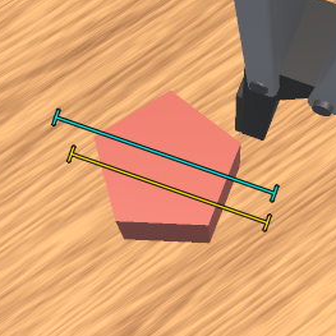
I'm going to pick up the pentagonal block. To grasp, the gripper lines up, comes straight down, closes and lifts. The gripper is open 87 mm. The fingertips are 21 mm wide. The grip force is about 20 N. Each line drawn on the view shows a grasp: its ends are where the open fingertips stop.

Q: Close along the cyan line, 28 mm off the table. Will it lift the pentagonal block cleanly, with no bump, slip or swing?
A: No.
